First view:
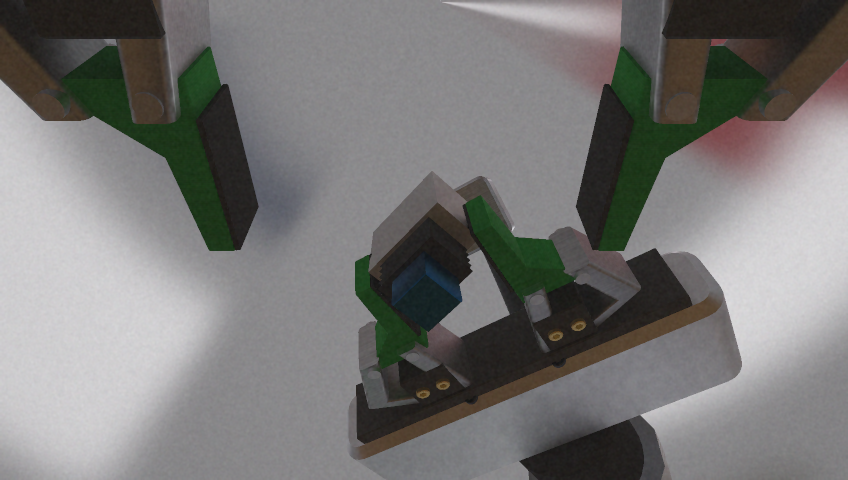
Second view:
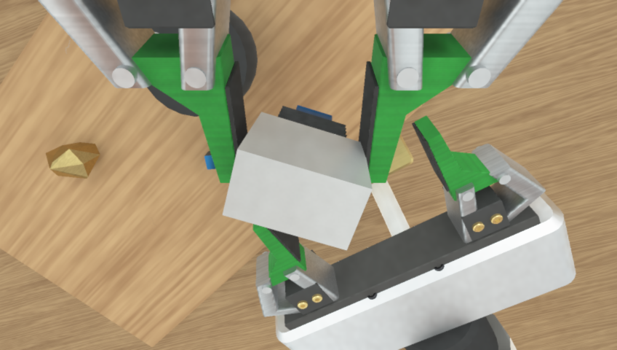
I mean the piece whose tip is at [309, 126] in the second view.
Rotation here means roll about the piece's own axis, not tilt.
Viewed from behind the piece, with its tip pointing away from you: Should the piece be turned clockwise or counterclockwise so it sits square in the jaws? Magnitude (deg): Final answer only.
Counterclockwise, 16 degrees

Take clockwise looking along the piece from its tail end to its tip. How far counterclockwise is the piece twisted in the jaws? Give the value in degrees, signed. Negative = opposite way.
-16

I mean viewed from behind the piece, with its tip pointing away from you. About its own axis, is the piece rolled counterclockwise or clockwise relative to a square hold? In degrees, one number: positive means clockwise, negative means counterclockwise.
16

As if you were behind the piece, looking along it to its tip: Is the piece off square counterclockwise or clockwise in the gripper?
Clockwise

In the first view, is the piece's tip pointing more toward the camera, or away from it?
Toward
